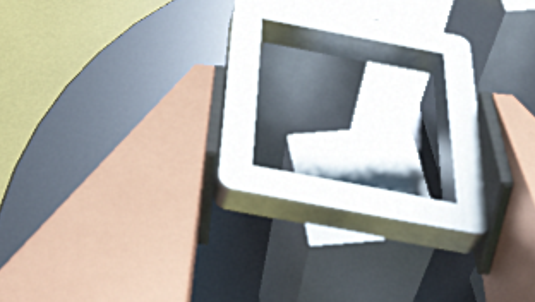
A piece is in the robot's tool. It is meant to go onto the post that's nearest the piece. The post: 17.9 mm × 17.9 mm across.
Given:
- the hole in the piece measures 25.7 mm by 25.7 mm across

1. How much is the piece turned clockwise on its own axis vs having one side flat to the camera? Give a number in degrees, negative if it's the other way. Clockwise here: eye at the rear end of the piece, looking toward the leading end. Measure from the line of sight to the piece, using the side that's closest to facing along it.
-18
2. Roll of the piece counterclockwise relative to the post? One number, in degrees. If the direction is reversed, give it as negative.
-12
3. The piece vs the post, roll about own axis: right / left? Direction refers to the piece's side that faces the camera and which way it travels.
Left
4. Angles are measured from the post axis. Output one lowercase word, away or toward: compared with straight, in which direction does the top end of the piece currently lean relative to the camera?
away
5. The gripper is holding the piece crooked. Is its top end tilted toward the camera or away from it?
away
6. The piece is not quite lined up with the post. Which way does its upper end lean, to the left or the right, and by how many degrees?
To the right, 7°
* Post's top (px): [361, 183]
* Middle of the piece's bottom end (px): [344, 128]
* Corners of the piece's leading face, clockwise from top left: [229, 16], [456, 60], [475, 256], [211, 207]
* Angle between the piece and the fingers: 75°
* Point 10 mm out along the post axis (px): [373, 143]
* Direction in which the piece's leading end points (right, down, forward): [-0.17, 0.67, 0.73]
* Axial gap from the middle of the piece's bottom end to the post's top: 13 mm
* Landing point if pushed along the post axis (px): [331, 181]
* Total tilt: 9°
